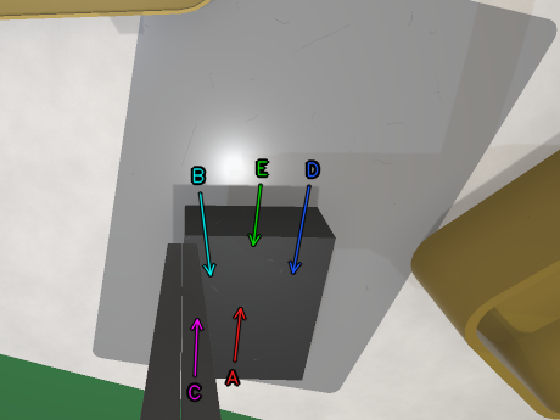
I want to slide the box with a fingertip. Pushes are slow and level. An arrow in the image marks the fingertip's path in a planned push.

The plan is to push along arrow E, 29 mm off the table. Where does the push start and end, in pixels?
From (260, 185) to (253, 245)

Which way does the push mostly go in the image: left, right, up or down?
down

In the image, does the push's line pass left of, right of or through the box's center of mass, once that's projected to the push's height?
Through it

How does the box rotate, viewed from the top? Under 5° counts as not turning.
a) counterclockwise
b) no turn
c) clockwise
b
